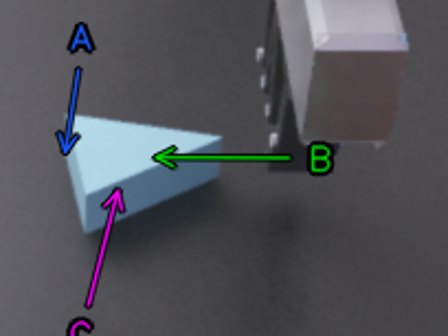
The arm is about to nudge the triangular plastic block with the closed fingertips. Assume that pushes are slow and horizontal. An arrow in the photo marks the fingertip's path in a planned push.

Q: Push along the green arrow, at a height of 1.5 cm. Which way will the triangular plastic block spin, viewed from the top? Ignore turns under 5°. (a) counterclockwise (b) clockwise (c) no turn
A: a
